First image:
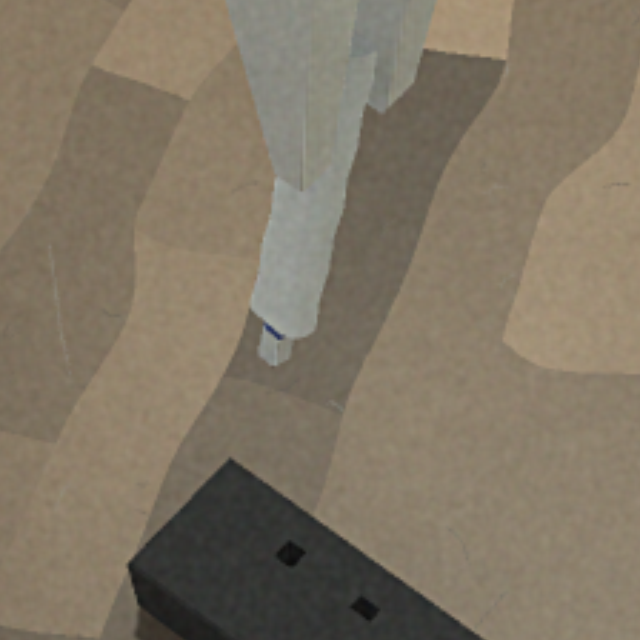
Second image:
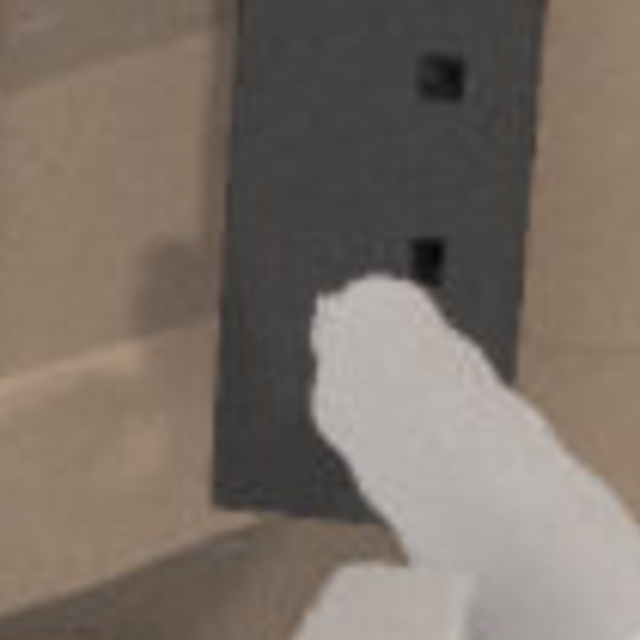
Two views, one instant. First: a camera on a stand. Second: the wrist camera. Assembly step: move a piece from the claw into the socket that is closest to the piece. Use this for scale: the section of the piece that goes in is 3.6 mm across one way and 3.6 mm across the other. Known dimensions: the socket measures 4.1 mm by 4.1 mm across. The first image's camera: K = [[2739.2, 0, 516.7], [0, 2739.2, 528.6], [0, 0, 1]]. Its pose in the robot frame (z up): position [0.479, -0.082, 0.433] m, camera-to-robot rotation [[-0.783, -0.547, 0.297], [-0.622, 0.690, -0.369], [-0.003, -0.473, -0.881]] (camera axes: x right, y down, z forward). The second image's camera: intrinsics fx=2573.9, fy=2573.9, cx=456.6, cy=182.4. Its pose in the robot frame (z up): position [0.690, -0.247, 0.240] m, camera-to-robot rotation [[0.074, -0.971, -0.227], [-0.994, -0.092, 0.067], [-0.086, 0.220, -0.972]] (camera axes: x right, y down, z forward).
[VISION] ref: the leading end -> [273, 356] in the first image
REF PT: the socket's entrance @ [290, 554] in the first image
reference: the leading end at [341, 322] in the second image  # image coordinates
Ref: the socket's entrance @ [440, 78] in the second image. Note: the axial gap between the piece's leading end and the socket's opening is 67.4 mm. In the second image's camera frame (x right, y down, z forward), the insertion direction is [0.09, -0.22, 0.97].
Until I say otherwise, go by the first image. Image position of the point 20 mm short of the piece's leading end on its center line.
[295, 255]
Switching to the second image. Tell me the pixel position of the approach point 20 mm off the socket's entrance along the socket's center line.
[418, 123]
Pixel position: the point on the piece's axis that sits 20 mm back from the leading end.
[424, 426]
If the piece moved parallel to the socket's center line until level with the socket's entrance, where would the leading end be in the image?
[439, 115]
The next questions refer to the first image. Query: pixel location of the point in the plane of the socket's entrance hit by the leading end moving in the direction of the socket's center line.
[305, 564]
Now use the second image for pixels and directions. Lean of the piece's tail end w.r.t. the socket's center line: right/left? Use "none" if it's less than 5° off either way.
Right
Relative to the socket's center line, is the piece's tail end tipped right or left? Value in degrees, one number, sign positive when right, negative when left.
+21
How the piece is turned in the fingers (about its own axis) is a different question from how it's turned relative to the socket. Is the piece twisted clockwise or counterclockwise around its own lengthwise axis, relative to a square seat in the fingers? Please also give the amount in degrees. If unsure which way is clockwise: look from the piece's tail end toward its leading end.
Can't tell exactly from this view: somewhere between 25° clockwise and 9° counterclockwise. I'd look again from closer, or from another side.
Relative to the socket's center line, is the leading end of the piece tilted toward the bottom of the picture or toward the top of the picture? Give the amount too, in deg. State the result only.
Up, 2°
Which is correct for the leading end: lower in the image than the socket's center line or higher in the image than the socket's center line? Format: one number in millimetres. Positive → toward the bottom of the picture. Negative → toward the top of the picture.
+3
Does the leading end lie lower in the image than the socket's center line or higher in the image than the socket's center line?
Lower
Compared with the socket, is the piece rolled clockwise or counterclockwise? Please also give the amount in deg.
Can't tell exactly from this view: somewhere between 33° clockwise and 2° counterclockwise. A closer look or another angle would help.
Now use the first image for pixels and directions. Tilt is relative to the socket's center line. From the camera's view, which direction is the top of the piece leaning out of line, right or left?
Right
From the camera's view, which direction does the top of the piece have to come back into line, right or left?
Left
